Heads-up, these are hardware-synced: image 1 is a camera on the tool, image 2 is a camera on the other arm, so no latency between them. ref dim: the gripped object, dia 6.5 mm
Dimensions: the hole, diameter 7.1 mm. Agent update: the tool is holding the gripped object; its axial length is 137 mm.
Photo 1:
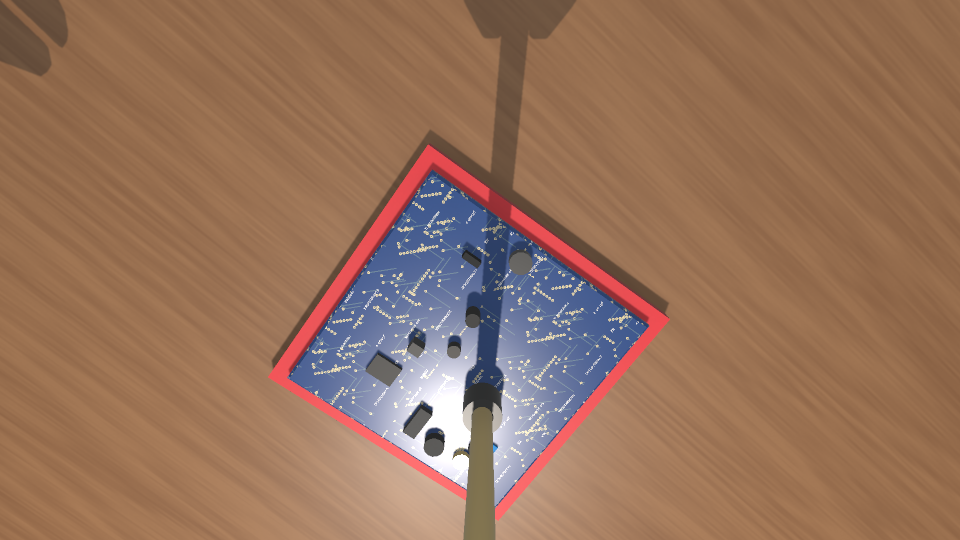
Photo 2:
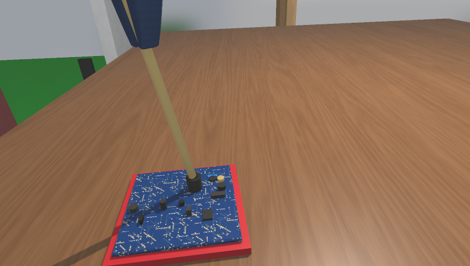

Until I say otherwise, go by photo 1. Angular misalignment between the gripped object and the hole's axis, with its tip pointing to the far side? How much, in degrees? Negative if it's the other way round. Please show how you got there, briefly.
If it were straight, the gripped object would be seen about 29° from end-on
It's seen about 18° from end-on
Its rear end leans 29 - 18 = 11° to the near side, so its tip points to the far side
Answer: 11
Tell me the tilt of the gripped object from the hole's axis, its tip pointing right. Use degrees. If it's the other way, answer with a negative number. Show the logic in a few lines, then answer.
Tip at (482,416)
50 mm back along its center line: (480,483)
If it were straight, that would be at (482,518)
The difference has a component of 1.6 px left
At about 4.14 px/mm, that's 1.6 / 4.14 = 0.4 mm
Its rear end leans asin(0.4 / 50) = 0° that way
Answer: 0
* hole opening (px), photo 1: (482,417)
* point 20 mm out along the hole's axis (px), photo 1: (482,451)
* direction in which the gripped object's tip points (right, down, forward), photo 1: [0.01, -0.09, 1.00]
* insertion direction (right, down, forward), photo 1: [0.00, -0.27, 0.96]
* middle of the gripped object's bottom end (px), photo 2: (192,176)
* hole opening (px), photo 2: (193,176)
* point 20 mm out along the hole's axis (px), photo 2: (190,156)
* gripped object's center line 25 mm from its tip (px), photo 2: (184,153)
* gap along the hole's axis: 0.7 mm
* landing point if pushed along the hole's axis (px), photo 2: (192,176)
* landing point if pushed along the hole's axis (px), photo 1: (482,415)
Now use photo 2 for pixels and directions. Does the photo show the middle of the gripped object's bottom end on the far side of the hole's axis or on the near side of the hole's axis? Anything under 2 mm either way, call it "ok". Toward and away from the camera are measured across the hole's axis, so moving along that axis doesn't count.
ok
